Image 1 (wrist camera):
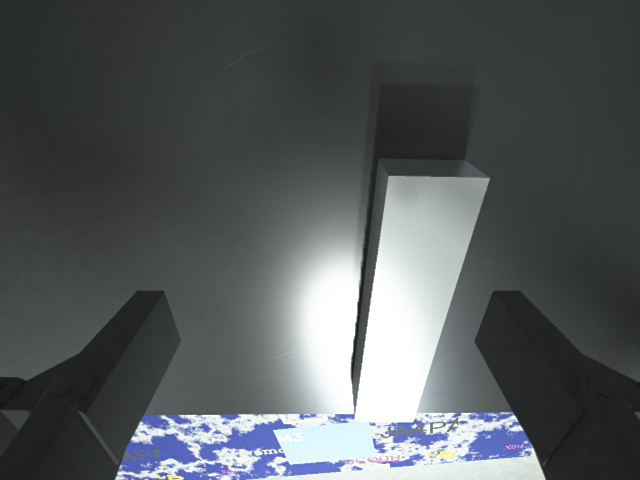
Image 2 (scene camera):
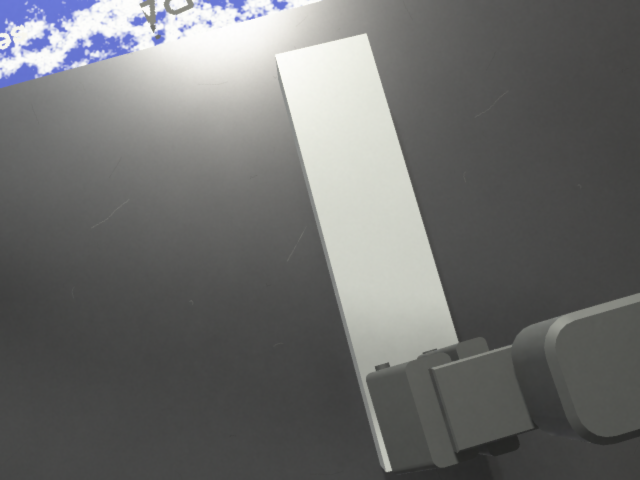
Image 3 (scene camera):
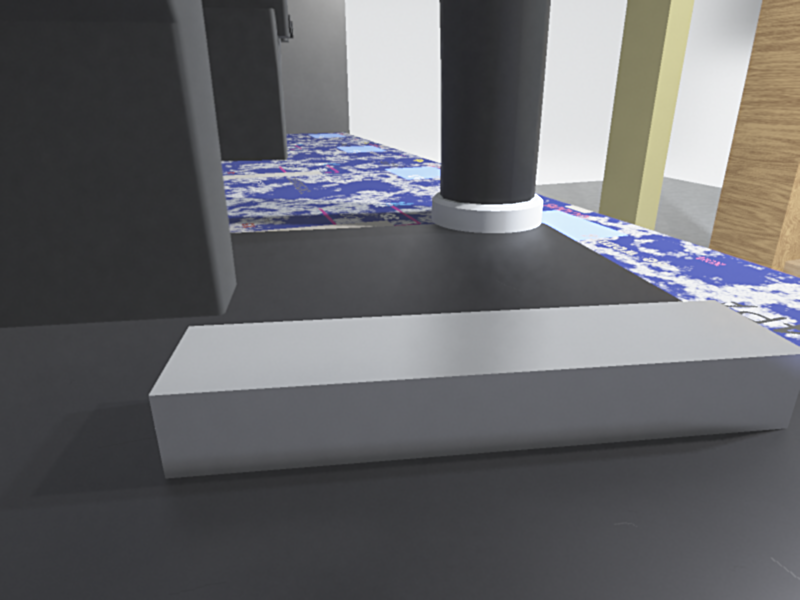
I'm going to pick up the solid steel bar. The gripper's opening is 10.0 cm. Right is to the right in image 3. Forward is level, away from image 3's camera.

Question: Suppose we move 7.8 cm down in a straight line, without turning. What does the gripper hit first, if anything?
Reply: The solid steel bar
